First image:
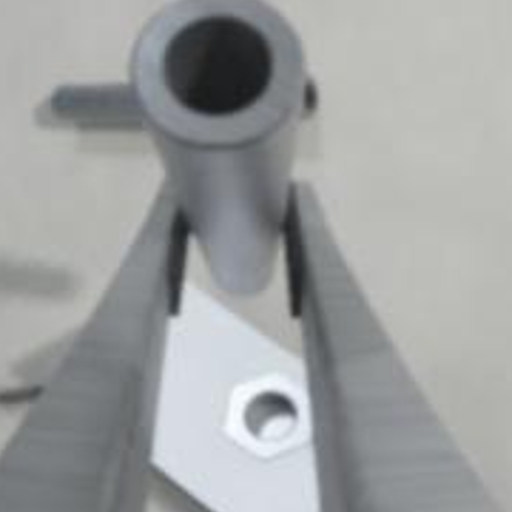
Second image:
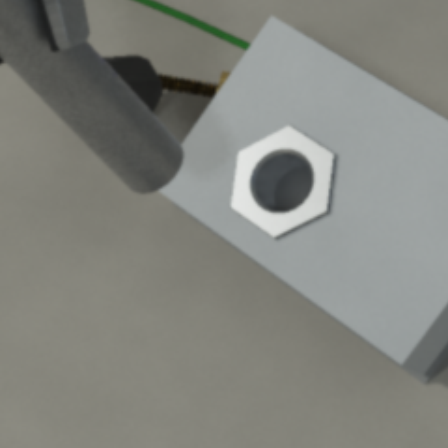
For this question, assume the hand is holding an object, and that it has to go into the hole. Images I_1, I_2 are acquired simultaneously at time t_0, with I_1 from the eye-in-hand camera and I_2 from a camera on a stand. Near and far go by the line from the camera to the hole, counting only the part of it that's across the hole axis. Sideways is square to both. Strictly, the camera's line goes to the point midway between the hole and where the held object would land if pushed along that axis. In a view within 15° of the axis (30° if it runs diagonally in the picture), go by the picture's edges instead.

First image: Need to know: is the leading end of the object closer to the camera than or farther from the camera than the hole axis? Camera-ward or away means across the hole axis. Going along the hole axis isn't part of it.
farther
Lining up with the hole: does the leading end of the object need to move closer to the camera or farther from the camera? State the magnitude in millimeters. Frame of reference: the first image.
14.1 mm closer
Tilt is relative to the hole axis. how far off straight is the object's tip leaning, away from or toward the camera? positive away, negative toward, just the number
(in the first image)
+19°
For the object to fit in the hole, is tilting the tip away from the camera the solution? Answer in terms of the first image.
No
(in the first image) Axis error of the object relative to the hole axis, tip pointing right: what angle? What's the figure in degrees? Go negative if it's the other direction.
0
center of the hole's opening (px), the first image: (270, 415)
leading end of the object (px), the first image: (243, 266)
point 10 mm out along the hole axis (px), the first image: (267, 406)
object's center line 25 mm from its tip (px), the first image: (240, 246)
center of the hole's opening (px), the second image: (281, 181)
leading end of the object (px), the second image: (153, 164)
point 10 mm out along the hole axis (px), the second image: (266, 171)
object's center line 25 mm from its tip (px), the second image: (91, 98)
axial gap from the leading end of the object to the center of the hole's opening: 72.8 mm
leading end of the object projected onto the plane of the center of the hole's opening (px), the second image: (282, 238)
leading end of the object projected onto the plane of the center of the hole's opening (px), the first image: (270, 370)
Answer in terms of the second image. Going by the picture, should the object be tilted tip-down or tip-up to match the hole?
tip-up
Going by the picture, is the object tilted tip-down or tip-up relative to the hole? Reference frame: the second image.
tip-down
